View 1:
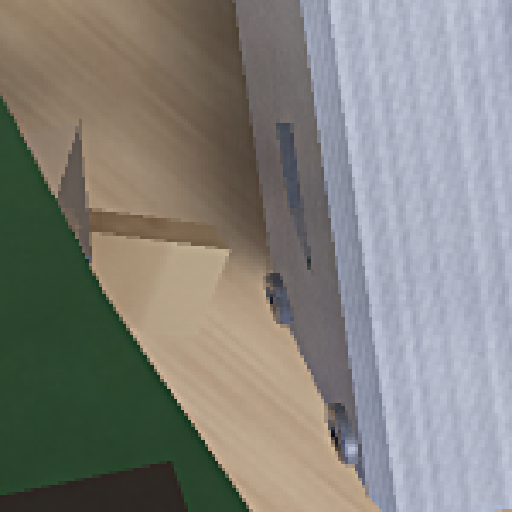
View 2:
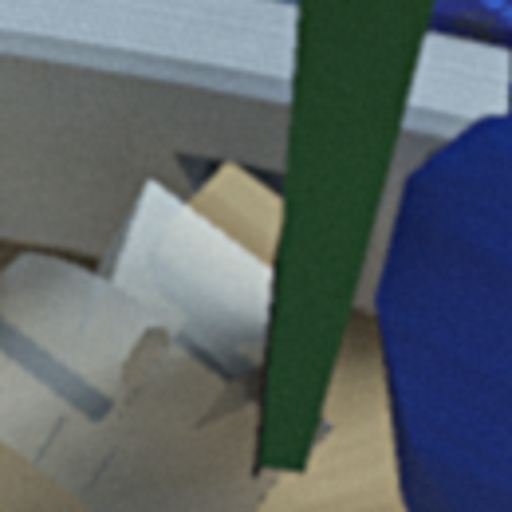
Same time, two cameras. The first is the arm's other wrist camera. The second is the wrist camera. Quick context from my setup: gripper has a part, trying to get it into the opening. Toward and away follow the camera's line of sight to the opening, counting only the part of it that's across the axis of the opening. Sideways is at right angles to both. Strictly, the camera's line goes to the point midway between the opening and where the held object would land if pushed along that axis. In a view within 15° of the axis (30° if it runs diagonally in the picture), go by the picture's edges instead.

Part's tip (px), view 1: [209, 273]
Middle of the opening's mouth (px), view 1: [292, 183]
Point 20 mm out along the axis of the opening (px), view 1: [102, 220]
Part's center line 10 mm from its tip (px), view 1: [110, 260]
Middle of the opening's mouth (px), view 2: [244, 185]
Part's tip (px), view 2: [277, 214]
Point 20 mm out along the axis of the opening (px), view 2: [212, 286]
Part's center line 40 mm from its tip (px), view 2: [80, 444]
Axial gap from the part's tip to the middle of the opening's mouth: 10.6 mm
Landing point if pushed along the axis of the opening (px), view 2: [291, 164]
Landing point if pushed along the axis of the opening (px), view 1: [312, 253]
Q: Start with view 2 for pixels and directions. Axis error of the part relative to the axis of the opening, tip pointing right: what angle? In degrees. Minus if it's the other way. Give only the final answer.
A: +16
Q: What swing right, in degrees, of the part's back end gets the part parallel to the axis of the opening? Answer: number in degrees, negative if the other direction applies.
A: +16
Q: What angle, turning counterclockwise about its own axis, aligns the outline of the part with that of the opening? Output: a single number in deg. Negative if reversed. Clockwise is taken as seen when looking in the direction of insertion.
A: +21
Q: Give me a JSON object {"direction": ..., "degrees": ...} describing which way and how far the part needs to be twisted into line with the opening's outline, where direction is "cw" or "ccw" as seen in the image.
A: {"direction": "ccw", "degrees": 21}
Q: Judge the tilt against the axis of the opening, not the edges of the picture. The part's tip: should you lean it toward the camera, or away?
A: away
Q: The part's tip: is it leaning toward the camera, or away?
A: toward
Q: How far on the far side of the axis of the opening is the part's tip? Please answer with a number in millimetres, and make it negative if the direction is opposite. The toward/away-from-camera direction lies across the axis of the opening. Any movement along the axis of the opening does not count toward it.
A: -4.4
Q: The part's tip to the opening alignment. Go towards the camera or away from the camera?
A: Away
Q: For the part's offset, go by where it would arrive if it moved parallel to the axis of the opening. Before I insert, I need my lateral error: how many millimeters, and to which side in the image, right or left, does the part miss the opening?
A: 4.3 mm, right
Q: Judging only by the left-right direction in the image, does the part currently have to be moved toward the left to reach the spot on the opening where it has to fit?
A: Yes
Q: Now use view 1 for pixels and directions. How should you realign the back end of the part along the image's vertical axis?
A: Tilt it down
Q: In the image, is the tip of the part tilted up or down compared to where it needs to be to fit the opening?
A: down
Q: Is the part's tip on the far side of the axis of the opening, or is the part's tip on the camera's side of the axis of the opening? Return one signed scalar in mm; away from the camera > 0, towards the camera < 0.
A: -0.1
